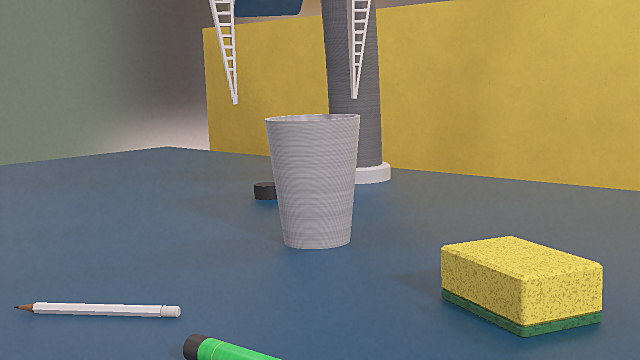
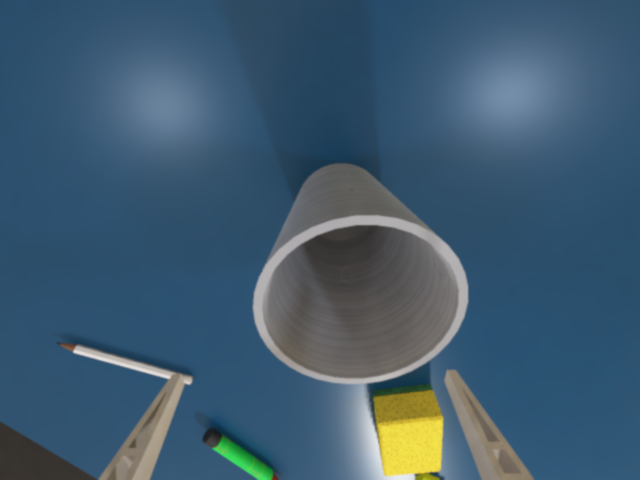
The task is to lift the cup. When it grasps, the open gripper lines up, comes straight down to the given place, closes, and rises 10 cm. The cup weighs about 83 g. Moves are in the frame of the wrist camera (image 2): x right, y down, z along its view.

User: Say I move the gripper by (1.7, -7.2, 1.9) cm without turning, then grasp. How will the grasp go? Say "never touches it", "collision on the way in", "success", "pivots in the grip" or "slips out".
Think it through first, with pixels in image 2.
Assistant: Open fingertips: (240, 193) and (467, 191)
Their height above the table: 7.5 cm
Way in: clear.
The fingers overlap it by 3.5 cm from their tips.
They meet a corner or a slope.
That's too steep for friction to hold.
Answer: slips out

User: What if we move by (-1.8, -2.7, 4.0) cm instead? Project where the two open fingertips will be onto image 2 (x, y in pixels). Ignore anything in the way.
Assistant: (181, 289) and (379, 287)

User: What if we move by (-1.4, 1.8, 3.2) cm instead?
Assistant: (182, 387) and (390, 384)

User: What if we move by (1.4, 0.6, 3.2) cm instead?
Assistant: (240, 363) and (448, 360)

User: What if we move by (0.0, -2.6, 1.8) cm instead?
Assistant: (200, 299) and (429, 296)
